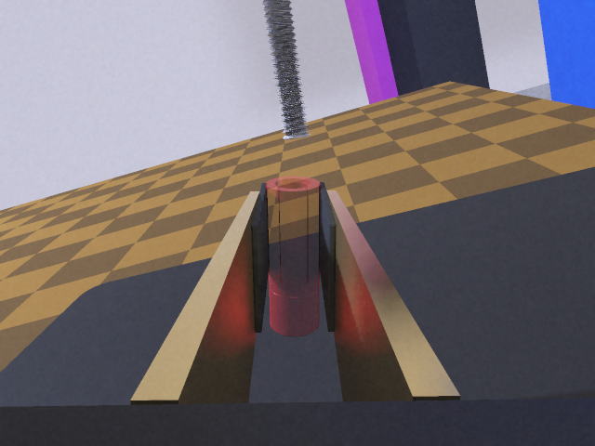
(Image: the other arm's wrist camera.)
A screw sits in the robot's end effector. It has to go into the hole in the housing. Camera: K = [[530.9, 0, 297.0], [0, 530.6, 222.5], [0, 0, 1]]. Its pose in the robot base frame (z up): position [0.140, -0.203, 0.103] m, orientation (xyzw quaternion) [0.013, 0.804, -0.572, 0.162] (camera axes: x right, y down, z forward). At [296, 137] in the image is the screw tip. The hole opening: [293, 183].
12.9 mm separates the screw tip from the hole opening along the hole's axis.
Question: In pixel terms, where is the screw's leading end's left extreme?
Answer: [283, 139]
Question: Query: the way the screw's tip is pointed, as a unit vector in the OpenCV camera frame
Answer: [0.15, 0.96, 0.23]
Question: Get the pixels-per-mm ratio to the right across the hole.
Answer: 4.2
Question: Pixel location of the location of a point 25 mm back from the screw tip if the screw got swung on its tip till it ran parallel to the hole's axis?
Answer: [295, 12]
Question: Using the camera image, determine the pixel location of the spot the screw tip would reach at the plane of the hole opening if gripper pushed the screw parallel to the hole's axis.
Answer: [297, 195]
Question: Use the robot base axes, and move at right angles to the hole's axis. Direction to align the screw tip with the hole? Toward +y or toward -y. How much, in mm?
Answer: -y, 9.1 mm
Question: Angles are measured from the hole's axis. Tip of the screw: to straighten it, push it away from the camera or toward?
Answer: Away
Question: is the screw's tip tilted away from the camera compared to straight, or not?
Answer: no
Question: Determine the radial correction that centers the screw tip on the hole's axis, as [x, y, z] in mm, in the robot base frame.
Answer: [2.5, -9.1, 0.7]
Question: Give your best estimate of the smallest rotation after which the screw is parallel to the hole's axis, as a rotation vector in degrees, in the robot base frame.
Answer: [-5, -9, -2]
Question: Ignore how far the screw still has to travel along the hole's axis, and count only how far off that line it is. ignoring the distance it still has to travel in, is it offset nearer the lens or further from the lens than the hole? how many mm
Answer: nearer the lens, 9.4 mm
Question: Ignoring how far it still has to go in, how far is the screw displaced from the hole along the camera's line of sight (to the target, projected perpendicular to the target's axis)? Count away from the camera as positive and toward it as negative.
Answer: -9.4 mm
